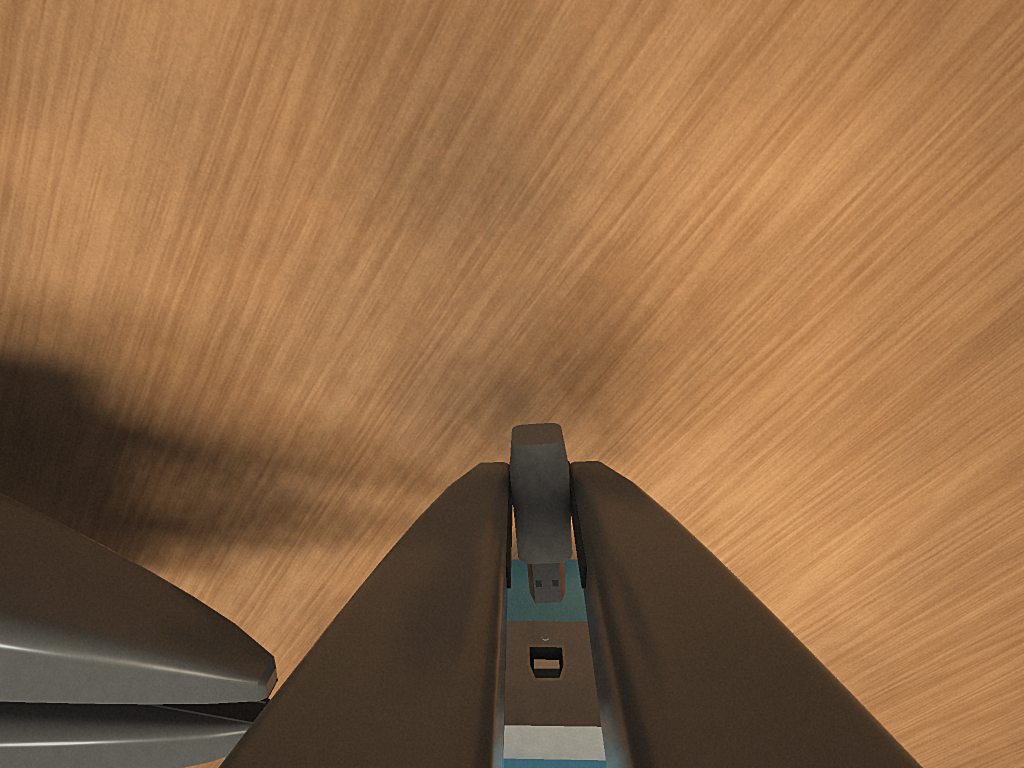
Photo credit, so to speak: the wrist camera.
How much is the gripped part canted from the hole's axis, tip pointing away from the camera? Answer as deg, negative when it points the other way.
-4
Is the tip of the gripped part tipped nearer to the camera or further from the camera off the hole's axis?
nearer
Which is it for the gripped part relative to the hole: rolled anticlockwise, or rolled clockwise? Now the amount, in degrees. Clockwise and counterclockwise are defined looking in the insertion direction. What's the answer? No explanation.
0°
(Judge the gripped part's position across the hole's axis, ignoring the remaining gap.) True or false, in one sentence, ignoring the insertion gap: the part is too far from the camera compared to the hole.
False, it is not too far from the camera.
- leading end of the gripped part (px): (547, 590)
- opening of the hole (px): (546, 662)
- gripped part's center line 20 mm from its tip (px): (542, 516)
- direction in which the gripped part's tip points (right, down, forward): [0.09, 0.93, 0.36]
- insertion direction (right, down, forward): [0.04, 0.90, 0.43]
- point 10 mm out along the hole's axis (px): (546, 636)
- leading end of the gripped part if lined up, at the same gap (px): (547, 586)
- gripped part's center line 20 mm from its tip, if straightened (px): (548, 521)
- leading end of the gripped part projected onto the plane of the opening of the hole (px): (546, 665)
